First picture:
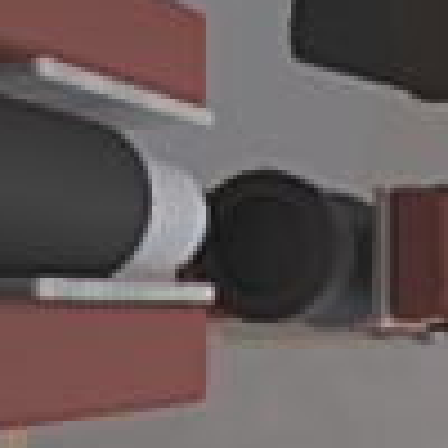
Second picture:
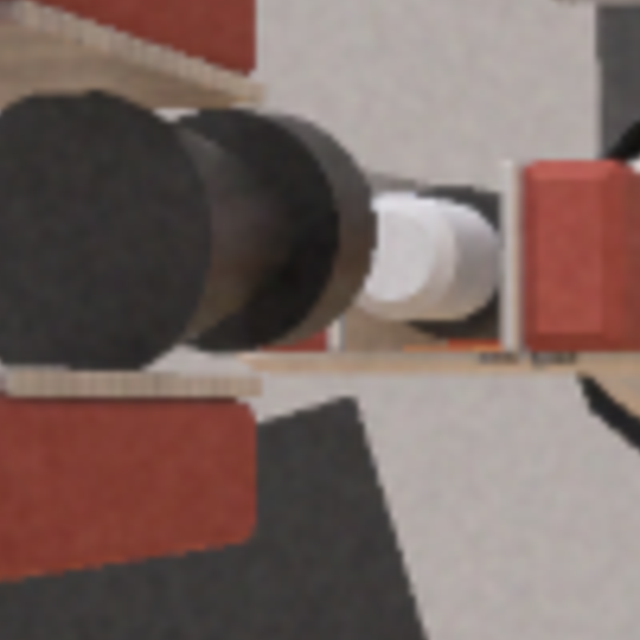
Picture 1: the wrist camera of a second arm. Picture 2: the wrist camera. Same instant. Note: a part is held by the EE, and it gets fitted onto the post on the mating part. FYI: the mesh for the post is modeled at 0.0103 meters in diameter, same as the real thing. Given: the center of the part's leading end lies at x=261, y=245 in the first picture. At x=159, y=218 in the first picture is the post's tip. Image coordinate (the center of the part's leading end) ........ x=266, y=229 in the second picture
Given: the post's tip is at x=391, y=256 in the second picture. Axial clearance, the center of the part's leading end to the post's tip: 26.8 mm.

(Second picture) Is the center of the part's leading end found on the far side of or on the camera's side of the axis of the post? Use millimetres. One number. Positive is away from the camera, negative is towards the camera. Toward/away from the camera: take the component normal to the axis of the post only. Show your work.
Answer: The second picture: leading end at x=266, y=229, post at x=391, y=256
The first picture: leading end at x=261, y=245, post at x=159, y=218
Let g be the gap along the axis, d the offset away from the second picture's camera, and s the offset downward in the second picture
s ≈ -1.0 mm
In the second picture it looks 9.0 mm out along the axis: 0.29 g + 0.96 d + 0.01 s = 9.0
In the first picture it looks 0.9 mm across the axis (down is positive): 0.95 d + 0.3 s = 0.9
Solving: g = 26.9 mm, d = 1.3 mm
Final answer: 1.3

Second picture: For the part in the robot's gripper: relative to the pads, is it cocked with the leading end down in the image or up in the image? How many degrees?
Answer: 5° up

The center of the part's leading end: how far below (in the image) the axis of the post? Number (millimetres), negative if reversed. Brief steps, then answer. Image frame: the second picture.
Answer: Leading end at x=266, y=229, post at x=391, y=256
Gap along the axis ≈ 26.8 mm
Pushed straight on, it lands at x=377, y=242
Its miss has a component of 12.5 px up in the image
Scale that way ≈ 12.19 px/mm
Offset = 12.5 / 12.19 = 1.0 mm
Final answer: -1.0
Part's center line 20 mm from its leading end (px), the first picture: x=305, y=255
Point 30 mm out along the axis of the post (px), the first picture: x=260, y=236
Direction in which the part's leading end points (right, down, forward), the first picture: [-0.34, -0.02, -0.94]
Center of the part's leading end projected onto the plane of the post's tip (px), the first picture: x=171, y=230
